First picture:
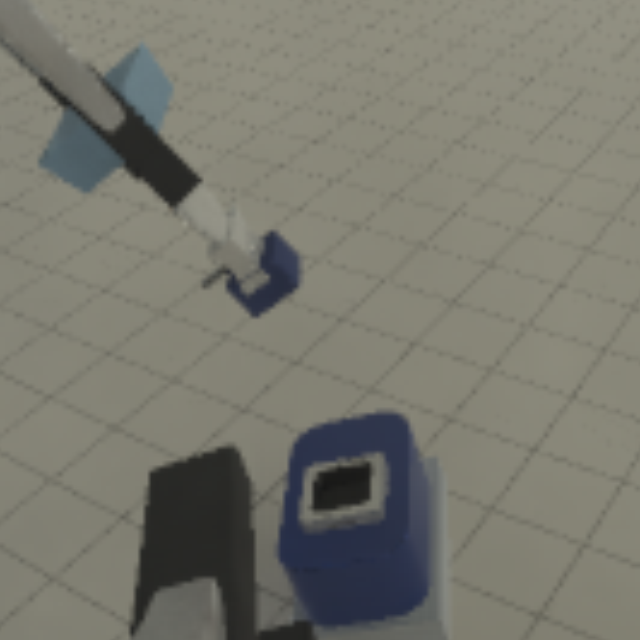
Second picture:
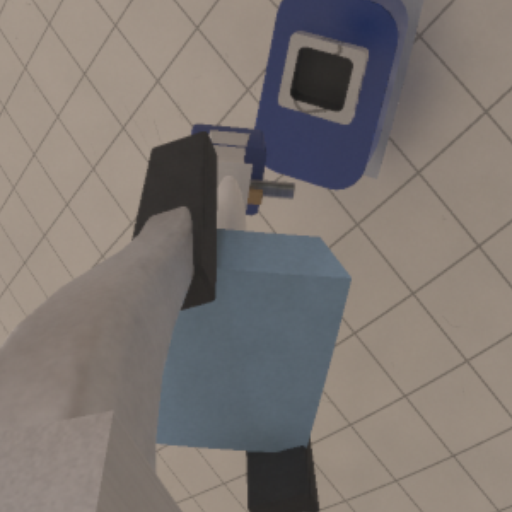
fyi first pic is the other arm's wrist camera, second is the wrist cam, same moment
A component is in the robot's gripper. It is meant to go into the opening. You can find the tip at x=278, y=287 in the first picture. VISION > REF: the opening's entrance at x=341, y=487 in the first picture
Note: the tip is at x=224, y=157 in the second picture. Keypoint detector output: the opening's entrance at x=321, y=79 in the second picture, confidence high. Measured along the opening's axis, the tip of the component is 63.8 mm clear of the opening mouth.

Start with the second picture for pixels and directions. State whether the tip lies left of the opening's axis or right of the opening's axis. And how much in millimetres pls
4 mm left

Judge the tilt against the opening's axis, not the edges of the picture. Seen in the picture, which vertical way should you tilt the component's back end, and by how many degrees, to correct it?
Up, 2.6°

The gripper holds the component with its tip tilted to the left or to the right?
The tip is tilted to the left.

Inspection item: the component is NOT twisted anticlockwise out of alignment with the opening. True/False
False

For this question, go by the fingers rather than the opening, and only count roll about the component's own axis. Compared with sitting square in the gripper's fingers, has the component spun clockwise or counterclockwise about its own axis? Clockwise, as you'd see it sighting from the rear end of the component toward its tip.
clockwise

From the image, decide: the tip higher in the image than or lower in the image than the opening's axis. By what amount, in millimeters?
1 mm higher
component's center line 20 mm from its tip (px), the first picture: x=220, y=229
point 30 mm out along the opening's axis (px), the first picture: x=307, y=401
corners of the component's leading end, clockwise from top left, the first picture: x=258, y=288, x=301, y=257, x=300, y=287, x=255, y=319
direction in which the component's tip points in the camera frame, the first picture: [0.68, 0.67, 0.31]
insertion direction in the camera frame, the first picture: [0.36, 0.82, 0.45]
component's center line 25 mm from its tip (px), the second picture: x=225, y=221
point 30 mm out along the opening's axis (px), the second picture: x=290, y=111
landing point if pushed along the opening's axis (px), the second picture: x=308, y=76
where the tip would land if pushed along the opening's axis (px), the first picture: x=355, y=484

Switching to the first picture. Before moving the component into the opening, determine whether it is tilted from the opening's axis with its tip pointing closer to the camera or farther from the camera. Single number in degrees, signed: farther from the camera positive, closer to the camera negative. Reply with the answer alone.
-5.7

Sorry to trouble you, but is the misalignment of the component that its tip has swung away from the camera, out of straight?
No
